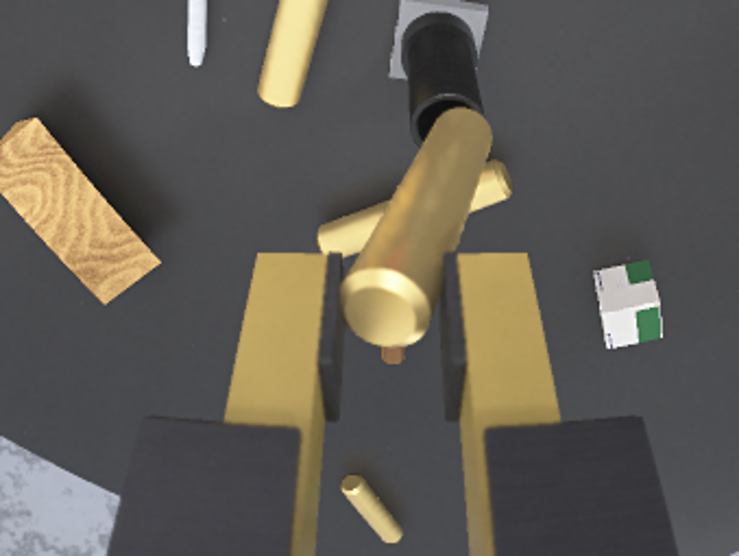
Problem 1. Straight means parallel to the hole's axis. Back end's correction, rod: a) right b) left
a
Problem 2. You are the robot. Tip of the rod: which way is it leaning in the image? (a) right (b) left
a
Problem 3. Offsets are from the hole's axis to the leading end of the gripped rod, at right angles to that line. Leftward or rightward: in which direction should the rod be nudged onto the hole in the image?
Leftward
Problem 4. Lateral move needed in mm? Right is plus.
-3.9 mm
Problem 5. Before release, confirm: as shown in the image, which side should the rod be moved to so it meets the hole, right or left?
Left
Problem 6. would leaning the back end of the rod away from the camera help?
yes
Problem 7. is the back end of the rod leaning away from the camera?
no
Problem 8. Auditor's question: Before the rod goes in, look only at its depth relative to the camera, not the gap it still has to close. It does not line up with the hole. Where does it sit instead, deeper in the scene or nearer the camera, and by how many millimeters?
Nearer the camera, 3.5 mm
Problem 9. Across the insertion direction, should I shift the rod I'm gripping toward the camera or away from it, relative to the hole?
I should shift it away from the camera.
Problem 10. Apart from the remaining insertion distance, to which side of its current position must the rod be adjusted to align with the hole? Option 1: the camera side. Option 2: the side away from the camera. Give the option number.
2
